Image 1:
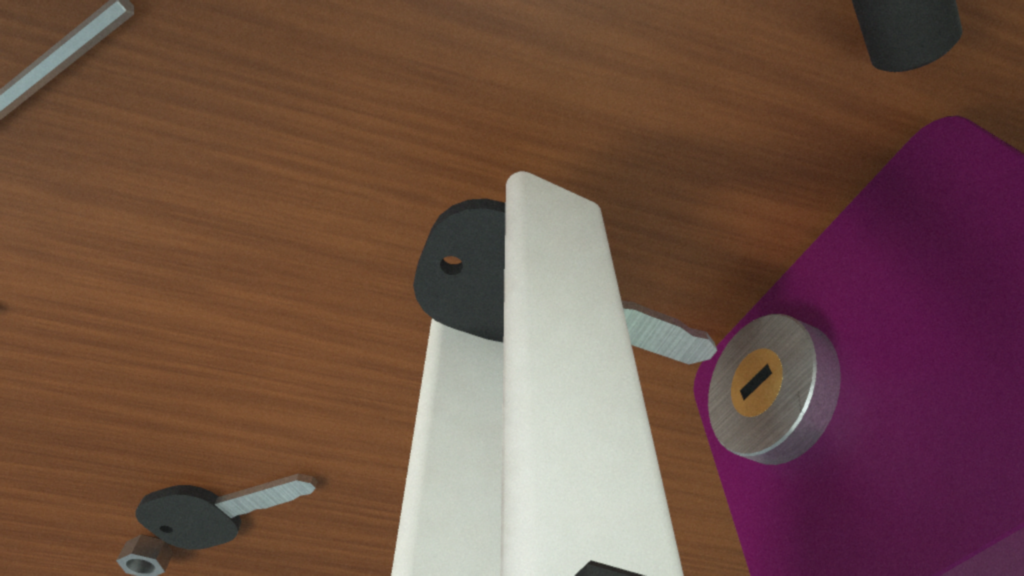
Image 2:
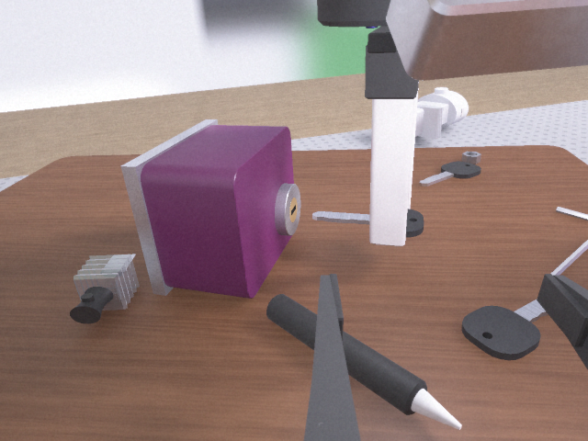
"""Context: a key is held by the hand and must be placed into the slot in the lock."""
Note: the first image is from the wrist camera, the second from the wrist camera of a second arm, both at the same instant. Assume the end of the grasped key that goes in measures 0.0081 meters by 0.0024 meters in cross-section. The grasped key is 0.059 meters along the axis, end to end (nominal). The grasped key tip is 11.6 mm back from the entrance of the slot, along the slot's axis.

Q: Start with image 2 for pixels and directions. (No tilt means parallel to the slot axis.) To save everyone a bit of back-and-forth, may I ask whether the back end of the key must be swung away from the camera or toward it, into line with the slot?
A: Toward
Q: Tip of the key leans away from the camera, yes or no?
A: No
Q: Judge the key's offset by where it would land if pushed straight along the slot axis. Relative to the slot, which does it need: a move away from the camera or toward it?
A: away
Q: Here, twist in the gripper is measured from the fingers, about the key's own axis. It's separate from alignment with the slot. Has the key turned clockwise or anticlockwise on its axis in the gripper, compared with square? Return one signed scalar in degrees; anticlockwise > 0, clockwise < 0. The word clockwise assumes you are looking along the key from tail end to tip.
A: 0
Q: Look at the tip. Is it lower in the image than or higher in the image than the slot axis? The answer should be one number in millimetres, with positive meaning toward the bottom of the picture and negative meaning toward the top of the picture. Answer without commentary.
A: 2
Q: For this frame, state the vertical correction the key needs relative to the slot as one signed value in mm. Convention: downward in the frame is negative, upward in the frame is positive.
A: +2 mm
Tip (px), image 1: [712, 350]
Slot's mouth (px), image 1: [755, 382]
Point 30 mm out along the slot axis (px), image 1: [628, 331]
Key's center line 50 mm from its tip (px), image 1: [471, 266]
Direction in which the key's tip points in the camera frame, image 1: [0.92, 0.32, 0.21]
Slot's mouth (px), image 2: [293, 210]
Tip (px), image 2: [312, 215]
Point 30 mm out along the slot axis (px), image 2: [346, 214]
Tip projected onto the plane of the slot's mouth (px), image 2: [292, 214]
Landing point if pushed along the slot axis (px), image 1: [759, 369]
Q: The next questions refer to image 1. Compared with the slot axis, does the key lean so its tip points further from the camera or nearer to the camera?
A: Nearer
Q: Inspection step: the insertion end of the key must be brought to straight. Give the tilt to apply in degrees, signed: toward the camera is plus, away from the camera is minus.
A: -3°
